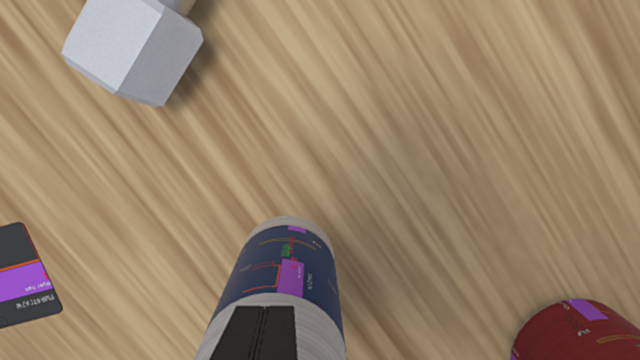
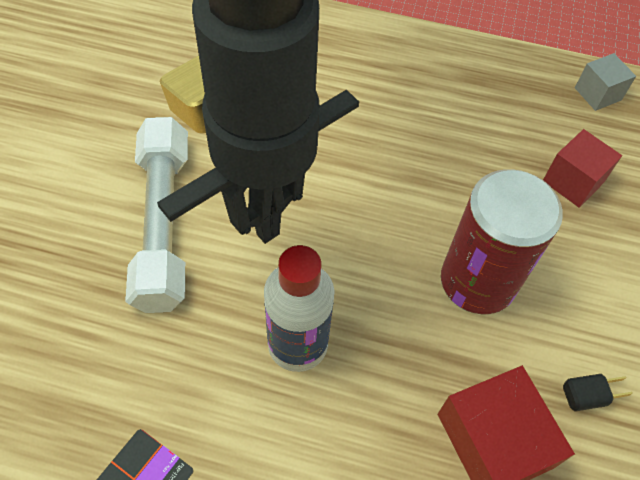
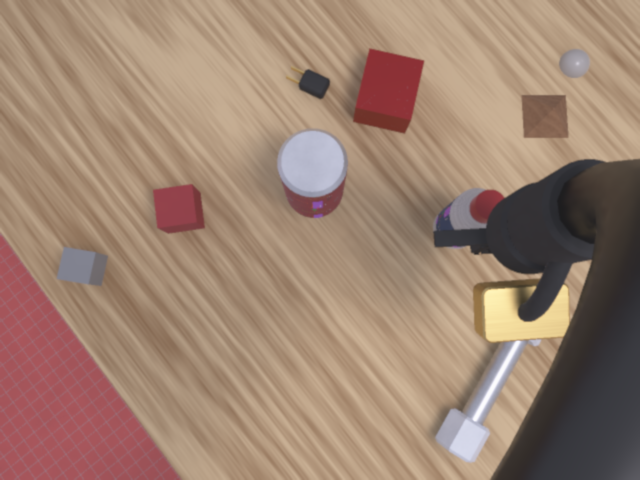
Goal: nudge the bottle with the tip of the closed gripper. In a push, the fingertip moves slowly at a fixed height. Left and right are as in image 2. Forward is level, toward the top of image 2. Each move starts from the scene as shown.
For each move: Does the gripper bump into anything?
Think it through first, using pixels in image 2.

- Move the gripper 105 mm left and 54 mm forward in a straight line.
Path of the gripper's tip: (268, 234) to (125, 167)
Height above the table: 119 mm to 119 mm
Nothing is in the way.
Answer: No.

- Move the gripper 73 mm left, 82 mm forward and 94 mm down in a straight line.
Path of the gripper's tip: (268, 234) to (189, 207)
Height above the table: 119 mm to 26 mm
Nothing is in the way.
Answer: No.

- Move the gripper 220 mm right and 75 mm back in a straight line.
Path of the gripper's tip: (268, 234) to (607, 341)
Height above the table: 119 mm to 119 mm
After 24 mm, a finger hits the bottle at (293, 246).
Answer: Yes.
